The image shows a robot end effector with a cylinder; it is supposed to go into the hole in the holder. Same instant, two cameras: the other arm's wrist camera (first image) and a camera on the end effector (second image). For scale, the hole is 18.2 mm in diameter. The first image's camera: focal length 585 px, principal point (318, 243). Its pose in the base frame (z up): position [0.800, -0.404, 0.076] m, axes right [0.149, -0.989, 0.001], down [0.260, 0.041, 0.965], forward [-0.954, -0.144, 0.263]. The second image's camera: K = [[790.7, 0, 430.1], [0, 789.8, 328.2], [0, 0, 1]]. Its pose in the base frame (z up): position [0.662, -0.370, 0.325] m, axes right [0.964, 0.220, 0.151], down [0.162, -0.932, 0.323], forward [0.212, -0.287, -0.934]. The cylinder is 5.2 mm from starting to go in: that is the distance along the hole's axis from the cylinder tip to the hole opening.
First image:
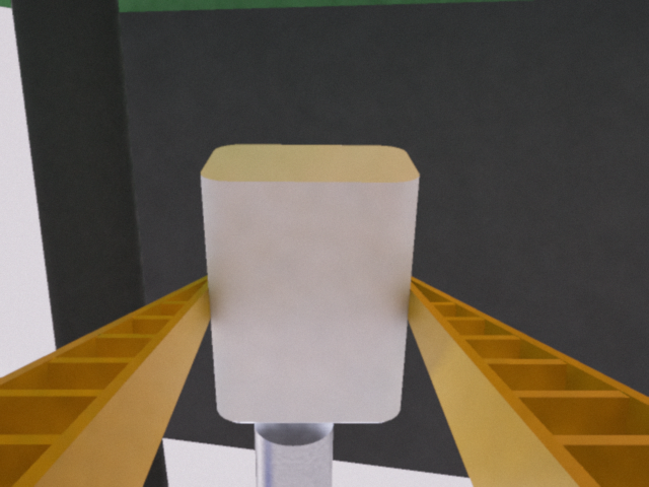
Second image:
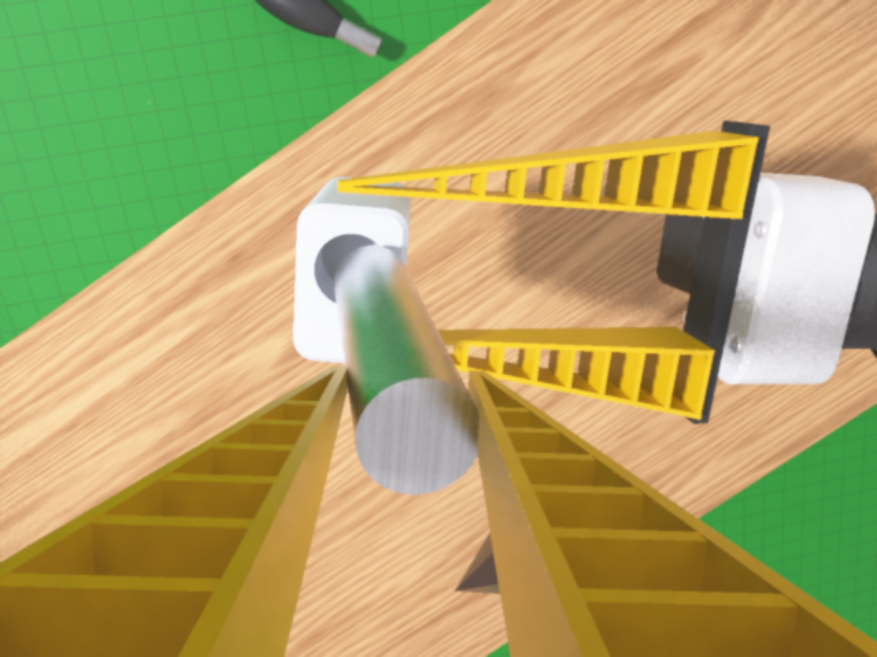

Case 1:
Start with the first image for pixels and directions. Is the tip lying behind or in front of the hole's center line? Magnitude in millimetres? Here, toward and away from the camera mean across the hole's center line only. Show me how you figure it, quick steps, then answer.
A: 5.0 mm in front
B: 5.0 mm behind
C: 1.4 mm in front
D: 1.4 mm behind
The first image: tip at (293, 422), hole at (289, 389)
The second image: tip at (371, 282), hole at (351, 271)
Let g be the gap along the axis, d the offset away from the first image's camera, and s the offset to the right in the first image
s ≈ 0.9 mm
In the first image it looks 7.2 mm out along the axis: 0.8 g - 0.6 d = 7.2
In the second image it looks 5.1 mm across the axis (right is positive): -0.97 d + 0.23 s = 5.1
Solving: g = 5.2 mm, d = -5.0 mm
Answer: A
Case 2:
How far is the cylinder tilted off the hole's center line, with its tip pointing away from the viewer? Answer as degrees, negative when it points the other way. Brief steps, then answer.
Tip at (293, 422)
10 mm back along its center line: (294, 461)
If it were straight, that would be at (294, 457)
The difference has a component of 4.4 px toward the viewer
At about 3.23 px/mm, that's 4.4 / 3.23 = 1.4 mm
Its back end leans asin(1.4 / 10) = 8° that way, so its tip points away from the viewer
Answer: 8
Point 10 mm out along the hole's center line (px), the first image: (290, 424)
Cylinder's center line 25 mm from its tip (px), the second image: (381, 314)
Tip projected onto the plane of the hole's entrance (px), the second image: (372, 277)
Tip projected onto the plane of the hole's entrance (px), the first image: (293, 403)
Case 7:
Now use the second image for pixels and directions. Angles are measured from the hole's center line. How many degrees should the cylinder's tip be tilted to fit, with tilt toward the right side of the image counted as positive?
8°
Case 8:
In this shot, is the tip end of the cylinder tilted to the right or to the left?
It's tilted to the left.
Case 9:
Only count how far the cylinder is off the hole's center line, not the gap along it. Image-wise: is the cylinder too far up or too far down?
Too far down
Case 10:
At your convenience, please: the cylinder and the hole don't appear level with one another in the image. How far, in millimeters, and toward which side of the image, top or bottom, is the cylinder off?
Toward the bottom, 1.5 mm
